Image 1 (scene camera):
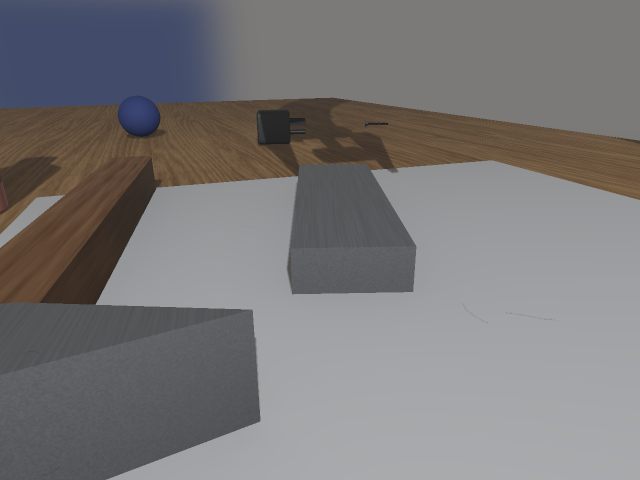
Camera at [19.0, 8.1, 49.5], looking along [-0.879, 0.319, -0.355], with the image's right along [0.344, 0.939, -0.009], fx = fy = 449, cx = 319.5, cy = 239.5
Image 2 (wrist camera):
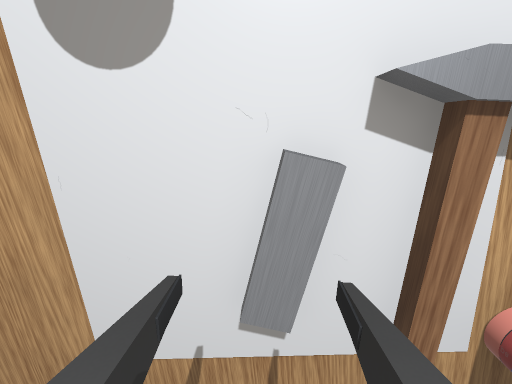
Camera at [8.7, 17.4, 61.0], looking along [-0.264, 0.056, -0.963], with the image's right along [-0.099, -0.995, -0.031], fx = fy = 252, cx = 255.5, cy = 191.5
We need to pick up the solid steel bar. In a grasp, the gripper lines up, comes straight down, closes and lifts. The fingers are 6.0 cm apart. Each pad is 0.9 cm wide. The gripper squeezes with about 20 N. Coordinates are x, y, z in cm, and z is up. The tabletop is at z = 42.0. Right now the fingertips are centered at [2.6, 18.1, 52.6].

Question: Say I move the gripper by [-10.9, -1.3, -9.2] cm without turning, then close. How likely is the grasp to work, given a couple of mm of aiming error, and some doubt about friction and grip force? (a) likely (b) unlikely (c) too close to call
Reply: b

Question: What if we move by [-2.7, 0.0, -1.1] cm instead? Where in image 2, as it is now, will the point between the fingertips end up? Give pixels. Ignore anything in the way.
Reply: [264, 322]

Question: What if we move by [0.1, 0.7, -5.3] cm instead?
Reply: [248, 230]

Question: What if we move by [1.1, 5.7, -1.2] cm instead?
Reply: [126, 257]

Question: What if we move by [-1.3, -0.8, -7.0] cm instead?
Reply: [274, 237]
